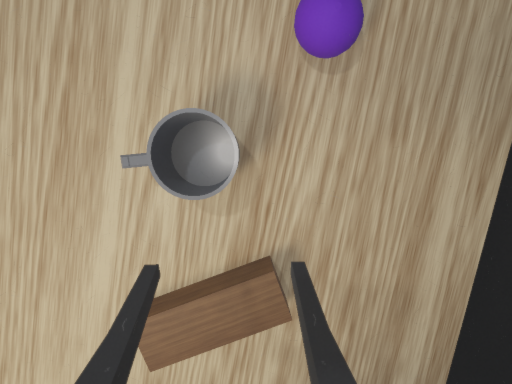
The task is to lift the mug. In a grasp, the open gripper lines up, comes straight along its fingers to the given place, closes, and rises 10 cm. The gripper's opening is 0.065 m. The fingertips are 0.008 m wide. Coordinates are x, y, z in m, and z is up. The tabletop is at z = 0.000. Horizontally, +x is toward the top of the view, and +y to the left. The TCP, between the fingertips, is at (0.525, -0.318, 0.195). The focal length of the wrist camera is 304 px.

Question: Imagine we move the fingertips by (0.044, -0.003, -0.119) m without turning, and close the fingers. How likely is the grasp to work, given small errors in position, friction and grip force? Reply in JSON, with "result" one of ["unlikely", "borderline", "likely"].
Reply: {"result": "borderline"}
